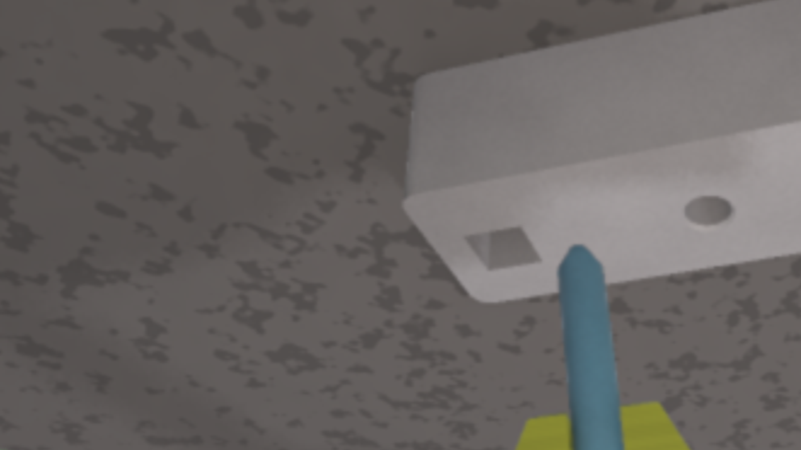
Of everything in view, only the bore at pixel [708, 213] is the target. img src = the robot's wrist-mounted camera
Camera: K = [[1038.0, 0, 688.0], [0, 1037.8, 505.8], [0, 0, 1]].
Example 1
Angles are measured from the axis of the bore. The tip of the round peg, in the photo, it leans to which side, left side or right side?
left

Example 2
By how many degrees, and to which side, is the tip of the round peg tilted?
6° to the left

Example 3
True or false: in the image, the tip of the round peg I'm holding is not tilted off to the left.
False

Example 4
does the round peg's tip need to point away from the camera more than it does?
no

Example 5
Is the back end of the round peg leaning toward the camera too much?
Yes

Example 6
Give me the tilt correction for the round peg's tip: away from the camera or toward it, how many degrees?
Toward the camera, 9°

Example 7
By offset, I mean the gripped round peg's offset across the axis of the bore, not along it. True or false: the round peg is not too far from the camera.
True

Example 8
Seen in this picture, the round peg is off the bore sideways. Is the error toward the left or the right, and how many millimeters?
Toward the left, 18.1 mm

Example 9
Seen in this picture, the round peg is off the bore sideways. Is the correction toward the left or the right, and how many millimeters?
Toward the right, 18.1 mm

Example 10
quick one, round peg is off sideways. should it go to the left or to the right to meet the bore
to the right
